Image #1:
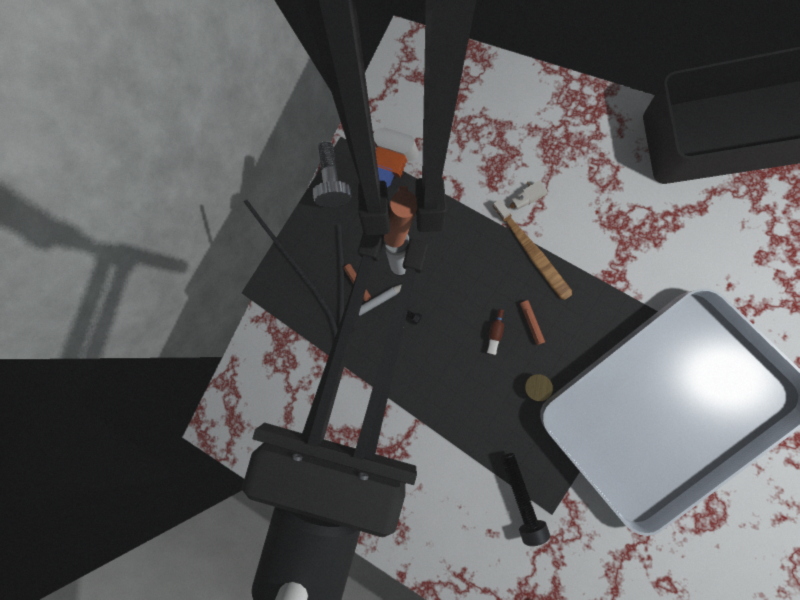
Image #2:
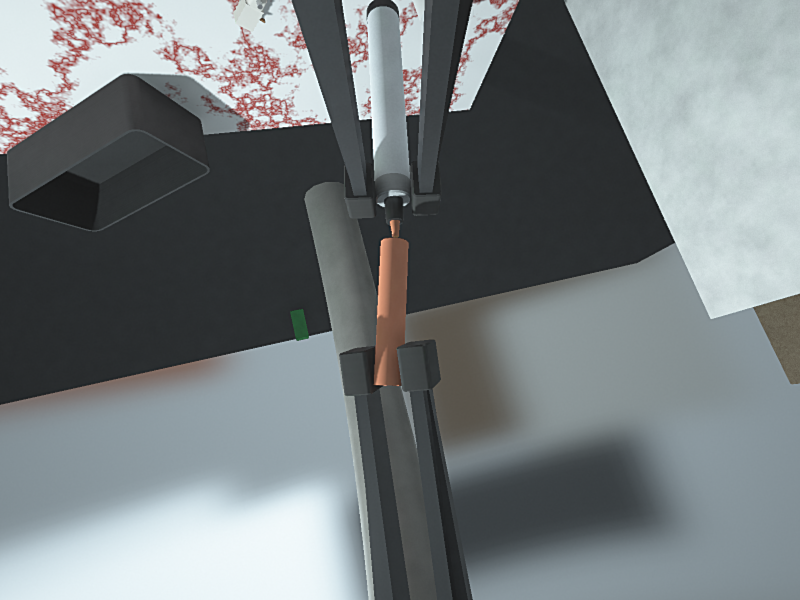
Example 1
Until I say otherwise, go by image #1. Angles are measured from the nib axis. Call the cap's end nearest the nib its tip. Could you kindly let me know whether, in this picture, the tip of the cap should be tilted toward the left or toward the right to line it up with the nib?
The tip should be tilted toward the right.

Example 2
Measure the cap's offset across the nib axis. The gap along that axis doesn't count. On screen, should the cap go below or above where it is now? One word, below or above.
above
